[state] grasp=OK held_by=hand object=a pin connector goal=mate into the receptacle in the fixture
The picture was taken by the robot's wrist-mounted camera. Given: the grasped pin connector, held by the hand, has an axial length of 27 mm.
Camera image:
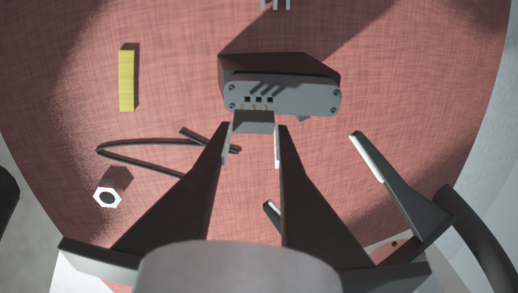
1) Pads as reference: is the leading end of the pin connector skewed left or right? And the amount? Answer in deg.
2.9° left
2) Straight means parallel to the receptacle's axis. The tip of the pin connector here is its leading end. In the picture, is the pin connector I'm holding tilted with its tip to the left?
Yes
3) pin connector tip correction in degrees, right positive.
3.5
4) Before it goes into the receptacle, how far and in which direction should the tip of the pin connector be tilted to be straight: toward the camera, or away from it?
5.2° away from the camera
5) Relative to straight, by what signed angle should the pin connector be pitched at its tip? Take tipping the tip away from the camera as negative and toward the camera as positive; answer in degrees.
-5.2°
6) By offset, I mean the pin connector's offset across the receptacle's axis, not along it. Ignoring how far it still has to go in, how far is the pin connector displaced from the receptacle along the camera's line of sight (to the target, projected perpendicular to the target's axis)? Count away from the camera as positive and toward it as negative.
+2.1 mm
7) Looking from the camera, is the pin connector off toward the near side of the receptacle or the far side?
Far side
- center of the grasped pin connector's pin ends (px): (253, 105)
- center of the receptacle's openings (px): (259, 99)
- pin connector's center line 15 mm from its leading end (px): (253, 117)
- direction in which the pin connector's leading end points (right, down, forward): [-0.02, -0.62, 0.78]
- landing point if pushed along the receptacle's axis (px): (254, 101)
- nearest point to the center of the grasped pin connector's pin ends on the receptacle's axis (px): (258, 103)
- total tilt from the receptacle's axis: 6.3°
